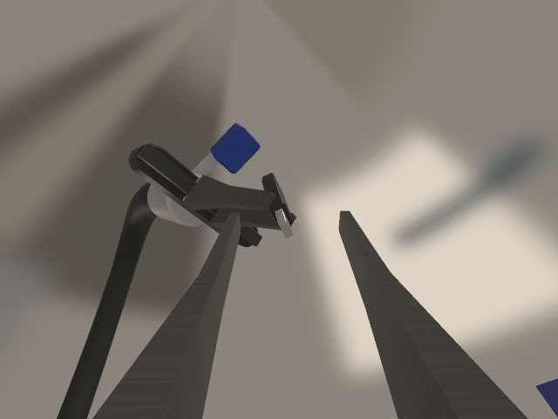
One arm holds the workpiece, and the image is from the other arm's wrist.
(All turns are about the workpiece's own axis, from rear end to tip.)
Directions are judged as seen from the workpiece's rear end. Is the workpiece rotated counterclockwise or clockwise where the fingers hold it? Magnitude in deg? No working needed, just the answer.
Counterclockwise, 16°
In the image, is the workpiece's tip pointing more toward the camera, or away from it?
Toward
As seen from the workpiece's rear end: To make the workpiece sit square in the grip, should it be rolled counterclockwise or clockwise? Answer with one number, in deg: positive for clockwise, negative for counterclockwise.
16
